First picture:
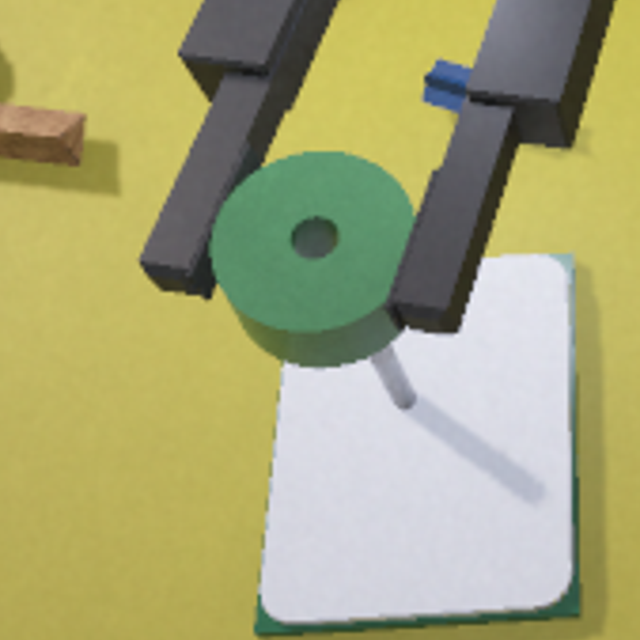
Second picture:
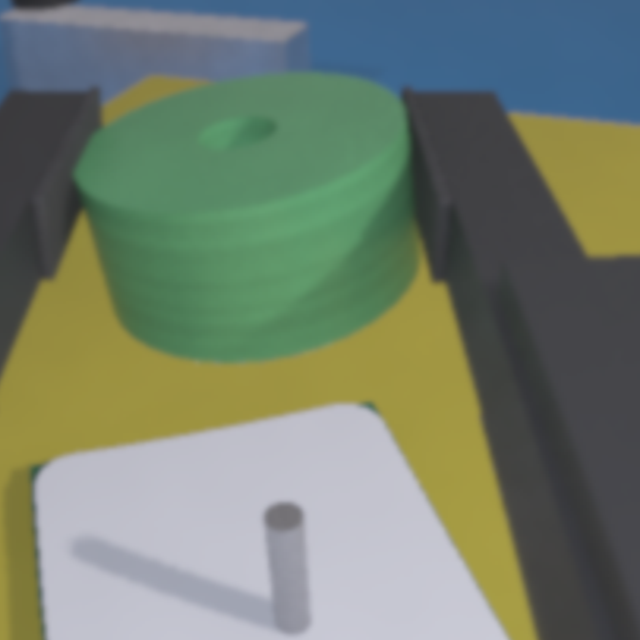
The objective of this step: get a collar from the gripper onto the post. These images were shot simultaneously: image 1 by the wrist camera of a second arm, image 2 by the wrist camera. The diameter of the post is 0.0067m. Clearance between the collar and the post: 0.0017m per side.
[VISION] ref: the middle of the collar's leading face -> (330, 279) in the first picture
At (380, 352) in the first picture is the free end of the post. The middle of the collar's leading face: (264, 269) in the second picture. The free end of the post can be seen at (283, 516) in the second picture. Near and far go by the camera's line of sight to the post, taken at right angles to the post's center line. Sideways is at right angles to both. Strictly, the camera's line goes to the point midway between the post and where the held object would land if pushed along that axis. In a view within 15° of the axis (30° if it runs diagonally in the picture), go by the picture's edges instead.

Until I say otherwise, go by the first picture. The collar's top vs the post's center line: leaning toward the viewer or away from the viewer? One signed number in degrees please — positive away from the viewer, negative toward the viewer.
-5

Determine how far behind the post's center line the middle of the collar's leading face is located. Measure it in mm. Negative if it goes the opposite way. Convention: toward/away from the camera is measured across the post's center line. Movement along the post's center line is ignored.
-2.2

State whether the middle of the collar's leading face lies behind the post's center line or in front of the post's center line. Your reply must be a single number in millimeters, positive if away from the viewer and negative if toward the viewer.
-2.2

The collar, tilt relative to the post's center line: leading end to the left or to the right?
left

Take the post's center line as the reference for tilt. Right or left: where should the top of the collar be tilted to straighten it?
left
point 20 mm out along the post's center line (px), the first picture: (362, 319)
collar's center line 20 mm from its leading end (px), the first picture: (315, 239)
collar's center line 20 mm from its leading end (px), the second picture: (238, 136)
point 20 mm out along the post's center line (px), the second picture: (276, 428)
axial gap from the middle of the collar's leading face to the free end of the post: 46.8 mm
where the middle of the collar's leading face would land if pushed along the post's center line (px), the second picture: (284, 502)
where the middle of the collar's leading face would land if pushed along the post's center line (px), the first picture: (376, 363)

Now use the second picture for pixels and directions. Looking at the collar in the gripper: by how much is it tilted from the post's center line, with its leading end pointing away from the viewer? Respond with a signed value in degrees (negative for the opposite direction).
-1
